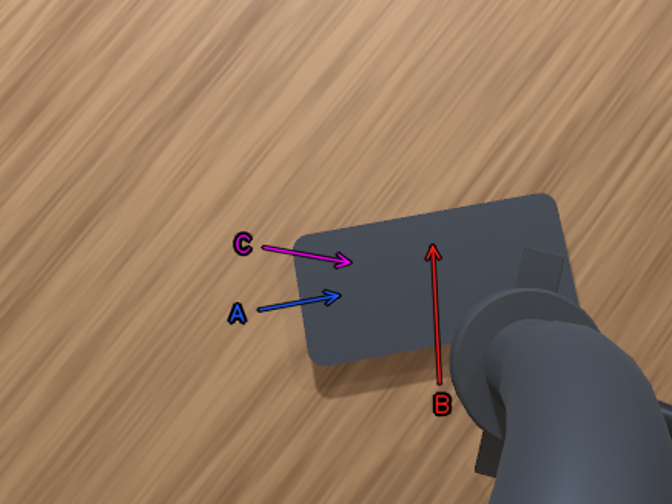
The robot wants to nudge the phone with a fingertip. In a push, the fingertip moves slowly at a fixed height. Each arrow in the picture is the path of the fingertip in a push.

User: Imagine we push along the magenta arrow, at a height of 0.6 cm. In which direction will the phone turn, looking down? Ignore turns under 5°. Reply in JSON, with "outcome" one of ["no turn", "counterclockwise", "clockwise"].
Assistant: {"outcome": "no turn"}
